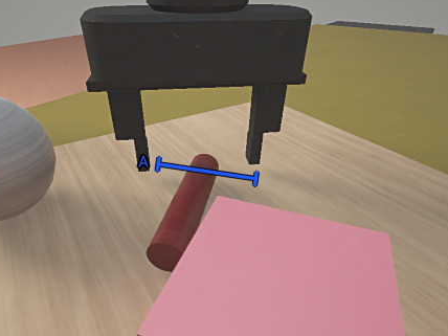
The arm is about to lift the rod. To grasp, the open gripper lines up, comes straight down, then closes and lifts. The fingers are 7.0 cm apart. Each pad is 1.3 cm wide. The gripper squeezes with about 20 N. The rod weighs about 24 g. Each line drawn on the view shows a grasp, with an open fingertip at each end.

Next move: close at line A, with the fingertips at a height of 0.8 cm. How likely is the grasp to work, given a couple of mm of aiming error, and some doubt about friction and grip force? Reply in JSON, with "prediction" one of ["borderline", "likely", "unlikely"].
{"prediction": "likely"}
